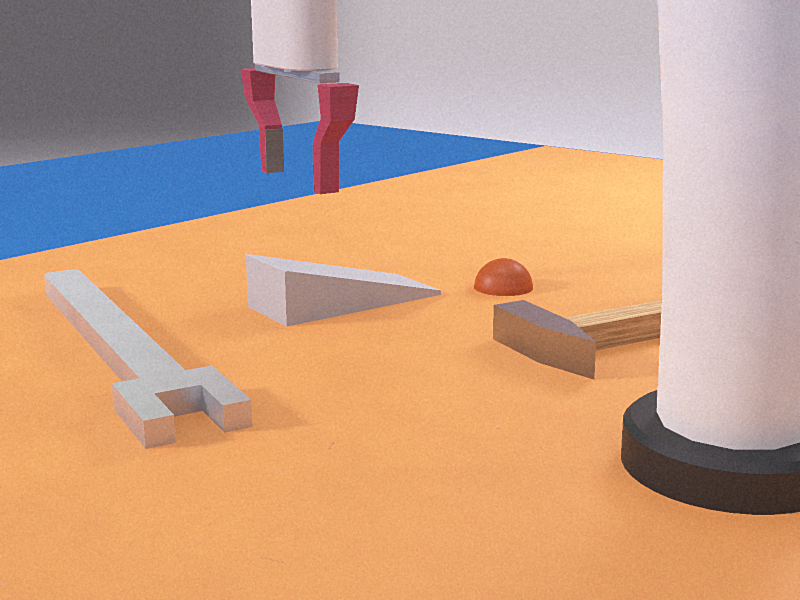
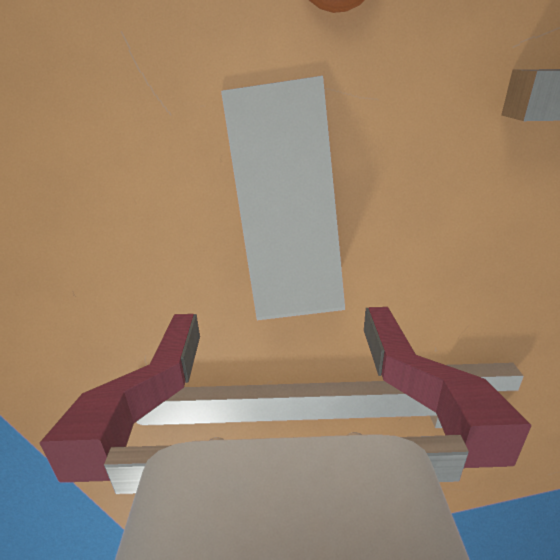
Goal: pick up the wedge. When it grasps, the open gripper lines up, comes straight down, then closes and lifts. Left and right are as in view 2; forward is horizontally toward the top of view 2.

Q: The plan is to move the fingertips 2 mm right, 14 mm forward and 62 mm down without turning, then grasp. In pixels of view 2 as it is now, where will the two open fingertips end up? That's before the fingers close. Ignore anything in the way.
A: (219, 233) and (347, 229)

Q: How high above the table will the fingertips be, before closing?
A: 15 mm

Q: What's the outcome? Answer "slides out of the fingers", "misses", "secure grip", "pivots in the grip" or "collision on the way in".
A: secure grip
